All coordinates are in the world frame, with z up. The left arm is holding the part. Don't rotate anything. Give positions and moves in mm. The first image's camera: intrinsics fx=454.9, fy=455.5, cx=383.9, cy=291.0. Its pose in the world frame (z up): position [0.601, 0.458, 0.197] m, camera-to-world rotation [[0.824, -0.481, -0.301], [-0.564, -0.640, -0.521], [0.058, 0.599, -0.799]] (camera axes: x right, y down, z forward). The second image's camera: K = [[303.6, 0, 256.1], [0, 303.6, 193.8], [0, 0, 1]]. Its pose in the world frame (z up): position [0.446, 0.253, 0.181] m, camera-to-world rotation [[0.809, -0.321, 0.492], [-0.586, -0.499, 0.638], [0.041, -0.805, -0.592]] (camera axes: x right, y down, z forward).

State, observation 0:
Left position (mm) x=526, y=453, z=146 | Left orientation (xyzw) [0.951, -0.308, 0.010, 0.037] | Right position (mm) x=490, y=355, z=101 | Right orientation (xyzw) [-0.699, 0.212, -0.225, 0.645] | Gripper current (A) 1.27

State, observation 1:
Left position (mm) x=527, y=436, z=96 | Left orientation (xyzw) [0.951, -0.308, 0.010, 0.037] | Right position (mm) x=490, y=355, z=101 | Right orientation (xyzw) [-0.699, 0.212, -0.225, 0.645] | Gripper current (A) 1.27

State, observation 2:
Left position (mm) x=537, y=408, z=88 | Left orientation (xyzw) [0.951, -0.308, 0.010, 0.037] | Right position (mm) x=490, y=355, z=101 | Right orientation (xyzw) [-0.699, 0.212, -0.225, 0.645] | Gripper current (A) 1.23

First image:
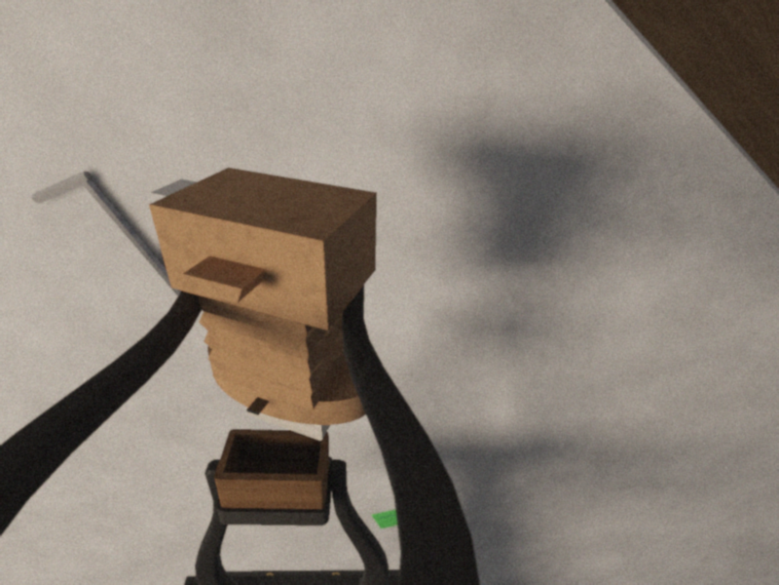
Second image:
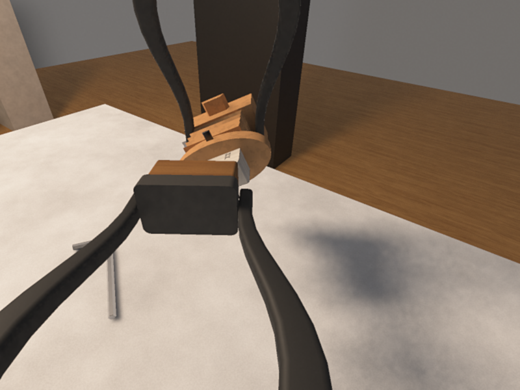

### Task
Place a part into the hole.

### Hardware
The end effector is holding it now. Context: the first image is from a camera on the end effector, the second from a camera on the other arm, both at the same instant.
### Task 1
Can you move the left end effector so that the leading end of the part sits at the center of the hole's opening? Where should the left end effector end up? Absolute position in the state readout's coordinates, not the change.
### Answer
x=525, y=403, z=96
